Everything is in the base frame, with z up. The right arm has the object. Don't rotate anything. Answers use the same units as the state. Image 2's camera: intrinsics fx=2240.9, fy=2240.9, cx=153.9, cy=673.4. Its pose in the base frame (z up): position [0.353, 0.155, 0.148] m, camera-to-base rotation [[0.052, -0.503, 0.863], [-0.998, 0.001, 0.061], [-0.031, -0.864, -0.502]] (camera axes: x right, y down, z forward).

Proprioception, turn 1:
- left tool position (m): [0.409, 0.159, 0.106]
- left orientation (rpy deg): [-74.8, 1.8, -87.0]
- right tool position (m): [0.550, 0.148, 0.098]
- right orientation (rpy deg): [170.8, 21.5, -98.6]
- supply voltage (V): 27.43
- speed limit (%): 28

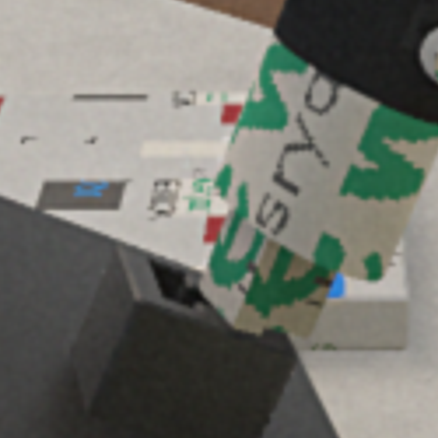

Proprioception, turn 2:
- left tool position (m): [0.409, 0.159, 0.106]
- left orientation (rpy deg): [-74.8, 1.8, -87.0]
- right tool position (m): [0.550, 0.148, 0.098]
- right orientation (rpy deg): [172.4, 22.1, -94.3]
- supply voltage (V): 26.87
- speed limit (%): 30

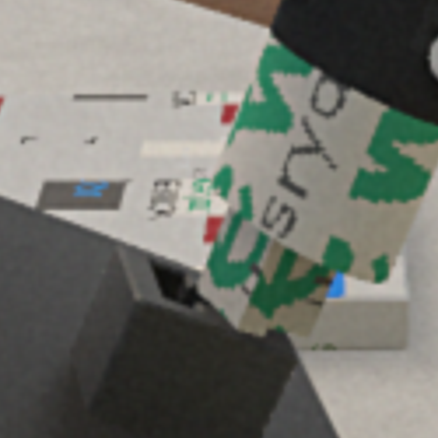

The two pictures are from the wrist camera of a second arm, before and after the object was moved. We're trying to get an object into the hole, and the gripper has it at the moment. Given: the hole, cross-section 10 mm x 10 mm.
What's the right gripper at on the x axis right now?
0.550 m
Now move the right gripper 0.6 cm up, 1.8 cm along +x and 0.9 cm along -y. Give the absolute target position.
[0.568, 0.139, 0.104]
